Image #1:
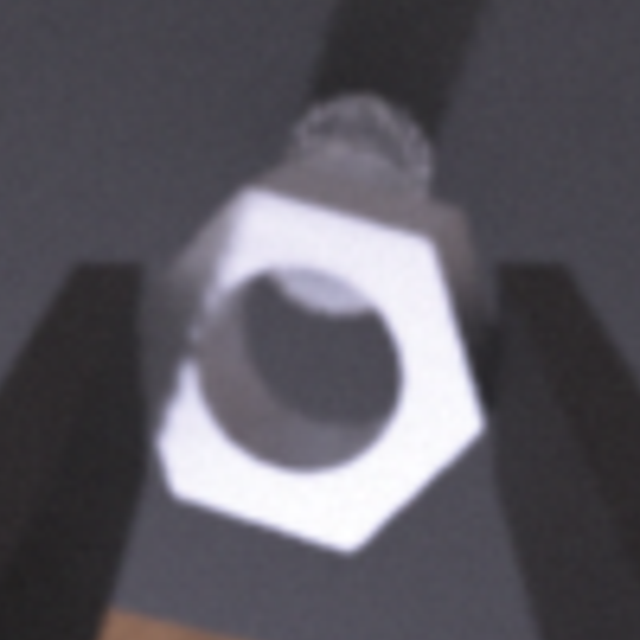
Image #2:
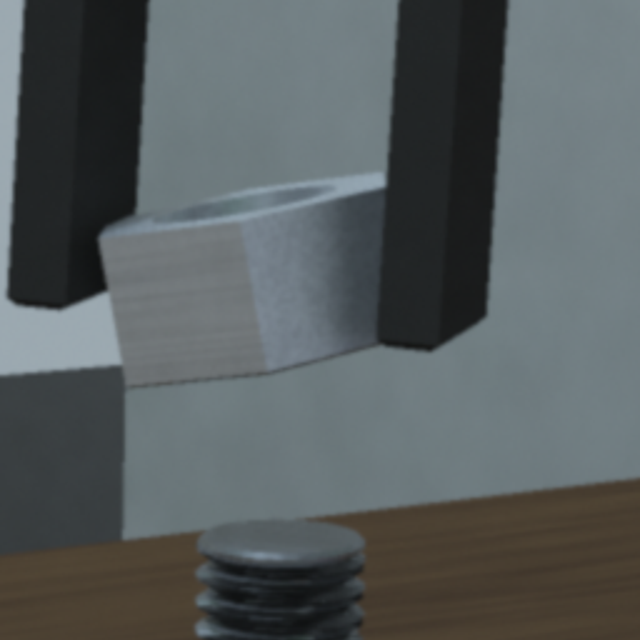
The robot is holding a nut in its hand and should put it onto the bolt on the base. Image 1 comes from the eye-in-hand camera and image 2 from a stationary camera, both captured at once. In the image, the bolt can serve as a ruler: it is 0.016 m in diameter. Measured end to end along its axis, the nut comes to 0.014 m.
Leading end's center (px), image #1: (339, 329)
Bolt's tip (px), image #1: (344, 233)
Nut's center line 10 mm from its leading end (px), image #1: (309, 360)
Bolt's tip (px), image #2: (281, 536)
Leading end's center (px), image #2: (271, 351)
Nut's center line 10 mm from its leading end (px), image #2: (251, 243)
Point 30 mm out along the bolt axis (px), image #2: (288, 212)
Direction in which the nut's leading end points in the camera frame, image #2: [0.17, 0.98, 0.05]
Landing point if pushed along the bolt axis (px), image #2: (267, 547)
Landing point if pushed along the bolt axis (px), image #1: (345, 287)
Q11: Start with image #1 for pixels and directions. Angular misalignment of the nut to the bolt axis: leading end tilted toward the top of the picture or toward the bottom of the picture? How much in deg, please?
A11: Up, 2°
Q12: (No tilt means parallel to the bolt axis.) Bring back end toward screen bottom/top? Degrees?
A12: Toward screen top, 2°
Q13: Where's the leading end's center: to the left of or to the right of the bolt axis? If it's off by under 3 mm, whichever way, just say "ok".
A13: ok
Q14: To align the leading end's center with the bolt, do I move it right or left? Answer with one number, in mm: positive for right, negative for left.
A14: -0.1
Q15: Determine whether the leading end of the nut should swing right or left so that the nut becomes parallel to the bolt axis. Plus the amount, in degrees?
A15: Left, 11°
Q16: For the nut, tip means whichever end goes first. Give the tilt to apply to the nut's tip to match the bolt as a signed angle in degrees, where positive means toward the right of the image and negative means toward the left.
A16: -11°
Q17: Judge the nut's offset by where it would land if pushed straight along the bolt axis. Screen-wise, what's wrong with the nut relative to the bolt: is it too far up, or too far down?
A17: It's too far down on the screen.
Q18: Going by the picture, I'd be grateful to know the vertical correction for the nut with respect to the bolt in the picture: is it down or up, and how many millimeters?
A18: Up, 5.0 mm
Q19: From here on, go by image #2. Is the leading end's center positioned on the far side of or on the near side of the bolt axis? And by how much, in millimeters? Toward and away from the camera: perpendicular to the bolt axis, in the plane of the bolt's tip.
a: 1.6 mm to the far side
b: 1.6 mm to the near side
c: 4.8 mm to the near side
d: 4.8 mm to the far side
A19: c
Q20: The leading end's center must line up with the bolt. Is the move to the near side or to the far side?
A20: Far side
